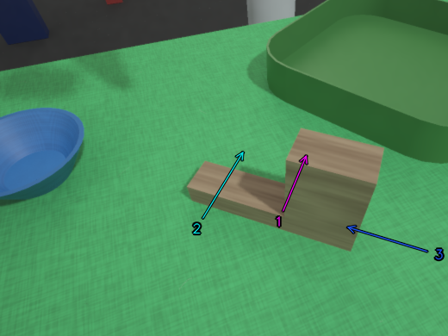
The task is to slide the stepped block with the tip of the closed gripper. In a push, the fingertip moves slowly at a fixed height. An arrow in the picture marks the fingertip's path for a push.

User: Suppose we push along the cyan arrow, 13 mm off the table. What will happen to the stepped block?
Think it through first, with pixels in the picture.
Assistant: The push goes from (202, 218) to (242, 152).
In the picture, it goes mostly up.
The center of mass is at (301, 194). Projected to the push's height, it's at (300, 207).
The push's line passes left of the center of mass.
Pushing up, left of the center of mass, turns it clockwise.
Answer: It slides, and turns clockwise by about 40° (seen from above).
